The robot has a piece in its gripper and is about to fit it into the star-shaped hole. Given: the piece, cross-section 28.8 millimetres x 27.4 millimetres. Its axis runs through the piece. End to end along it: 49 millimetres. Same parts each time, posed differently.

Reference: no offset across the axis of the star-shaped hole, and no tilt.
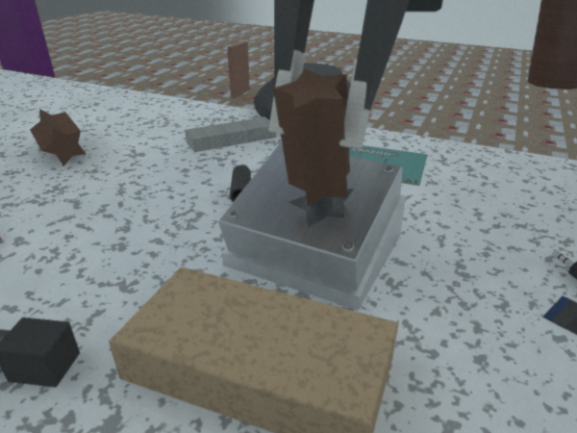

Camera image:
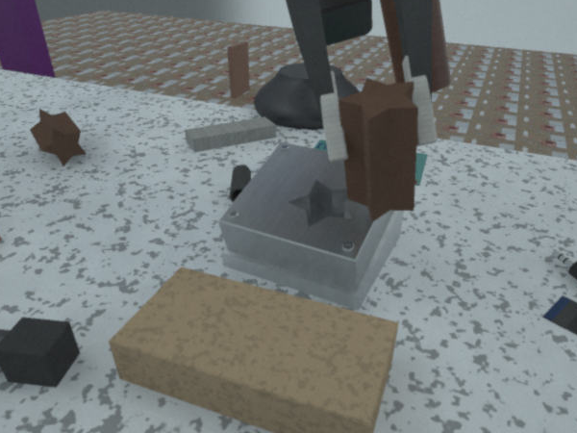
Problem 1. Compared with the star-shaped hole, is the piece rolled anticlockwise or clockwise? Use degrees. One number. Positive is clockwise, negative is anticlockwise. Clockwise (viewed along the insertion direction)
-3

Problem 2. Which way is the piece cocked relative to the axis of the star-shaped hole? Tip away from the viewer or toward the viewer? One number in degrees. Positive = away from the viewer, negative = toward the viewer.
-1

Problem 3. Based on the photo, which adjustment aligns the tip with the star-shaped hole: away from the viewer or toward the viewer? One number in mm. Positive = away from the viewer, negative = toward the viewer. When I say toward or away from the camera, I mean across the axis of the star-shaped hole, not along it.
11

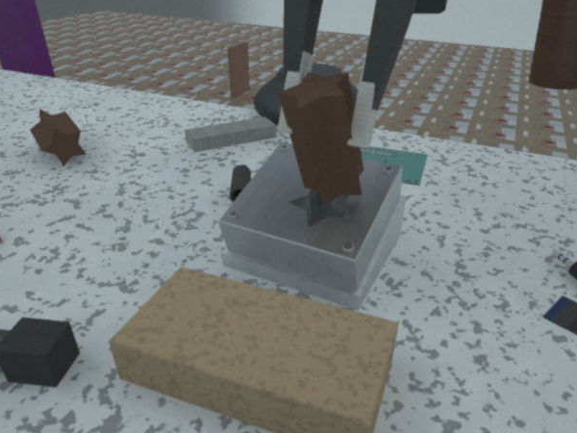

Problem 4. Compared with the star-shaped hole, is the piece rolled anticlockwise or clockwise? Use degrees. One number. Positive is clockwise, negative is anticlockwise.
0

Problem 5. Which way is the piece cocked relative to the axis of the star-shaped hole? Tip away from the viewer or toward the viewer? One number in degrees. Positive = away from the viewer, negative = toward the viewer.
-3

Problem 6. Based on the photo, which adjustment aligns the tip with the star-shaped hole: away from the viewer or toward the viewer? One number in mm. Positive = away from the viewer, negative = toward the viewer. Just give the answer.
-2

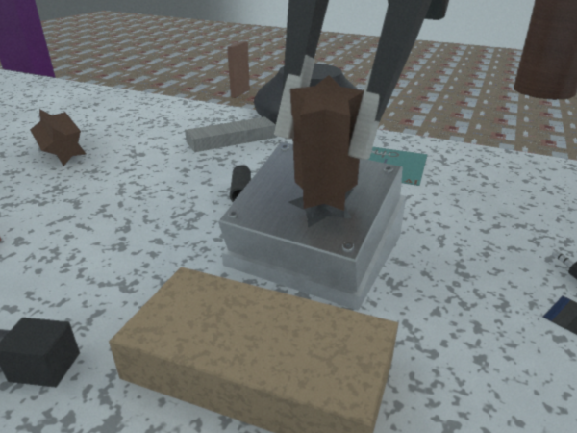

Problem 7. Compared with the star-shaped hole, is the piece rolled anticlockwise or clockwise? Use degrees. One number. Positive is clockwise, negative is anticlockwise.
16

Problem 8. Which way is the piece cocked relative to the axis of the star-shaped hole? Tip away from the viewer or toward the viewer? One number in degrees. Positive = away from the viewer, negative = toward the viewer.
2

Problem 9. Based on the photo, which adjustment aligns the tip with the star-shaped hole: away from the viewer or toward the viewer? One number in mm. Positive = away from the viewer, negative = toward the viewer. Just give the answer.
2

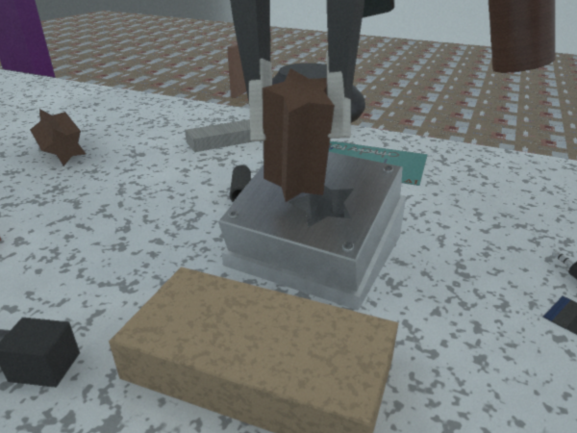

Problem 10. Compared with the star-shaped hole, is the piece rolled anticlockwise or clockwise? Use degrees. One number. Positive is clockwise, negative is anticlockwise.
-7

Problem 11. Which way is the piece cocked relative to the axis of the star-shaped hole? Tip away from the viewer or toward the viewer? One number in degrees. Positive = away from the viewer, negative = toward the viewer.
5

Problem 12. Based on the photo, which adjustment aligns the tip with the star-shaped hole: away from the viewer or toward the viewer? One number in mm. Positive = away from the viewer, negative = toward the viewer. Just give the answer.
-7

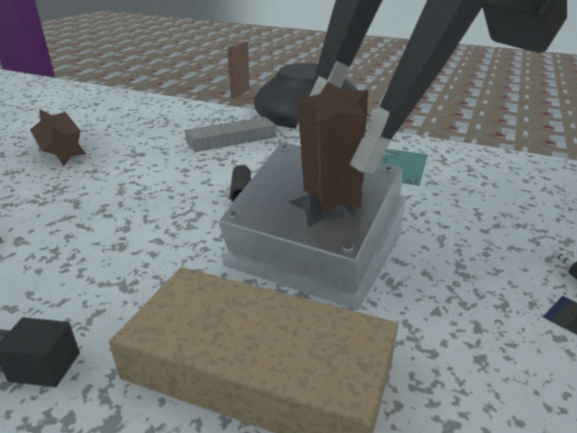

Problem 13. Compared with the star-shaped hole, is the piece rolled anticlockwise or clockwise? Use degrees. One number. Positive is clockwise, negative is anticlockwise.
1

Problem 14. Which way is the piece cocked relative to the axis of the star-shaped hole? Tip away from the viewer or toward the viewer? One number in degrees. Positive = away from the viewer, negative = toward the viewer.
1

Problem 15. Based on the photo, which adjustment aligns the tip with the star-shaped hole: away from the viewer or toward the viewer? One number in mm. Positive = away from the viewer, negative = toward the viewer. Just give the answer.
-2
